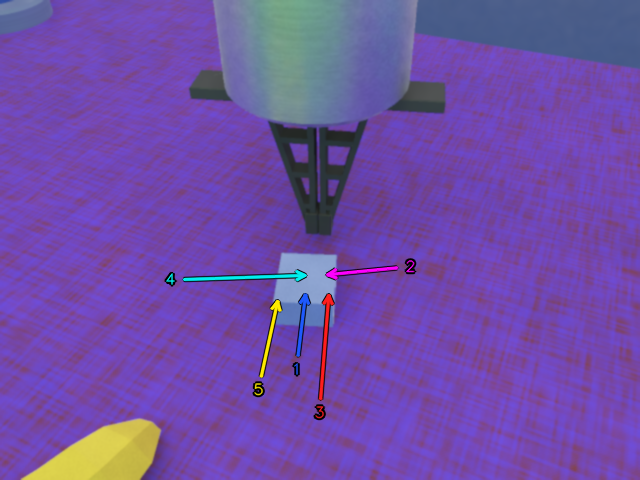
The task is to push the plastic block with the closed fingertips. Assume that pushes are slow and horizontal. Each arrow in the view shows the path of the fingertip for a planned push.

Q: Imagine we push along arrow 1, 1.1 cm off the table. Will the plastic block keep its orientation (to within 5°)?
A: Yes
